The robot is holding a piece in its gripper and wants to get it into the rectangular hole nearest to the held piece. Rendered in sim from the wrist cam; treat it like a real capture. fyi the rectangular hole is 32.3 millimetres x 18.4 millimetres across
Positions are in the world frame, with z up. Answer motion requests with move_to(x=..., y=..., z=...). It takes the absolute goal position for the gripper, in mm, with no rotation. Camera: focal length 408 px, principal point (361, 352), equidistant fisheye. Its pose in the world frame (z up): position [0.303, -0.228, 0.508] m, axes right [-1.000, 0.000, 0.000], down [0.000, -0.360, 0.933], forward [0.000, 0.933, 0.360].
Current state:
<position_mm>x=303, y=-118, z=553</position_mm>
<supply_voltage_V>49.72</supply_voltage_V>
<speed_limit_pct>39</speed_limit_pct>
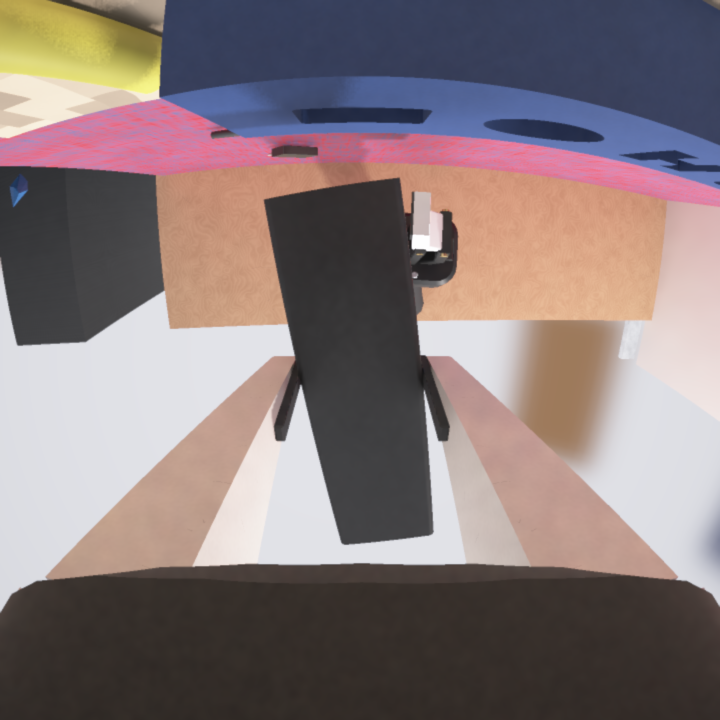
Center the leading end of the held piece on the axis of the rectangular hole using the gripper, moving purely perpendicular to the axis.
move_to(x=296, y=-118, z=553)

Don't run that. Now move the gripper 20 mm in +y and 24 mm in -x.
move_to(x=279, y=-98, z=553)
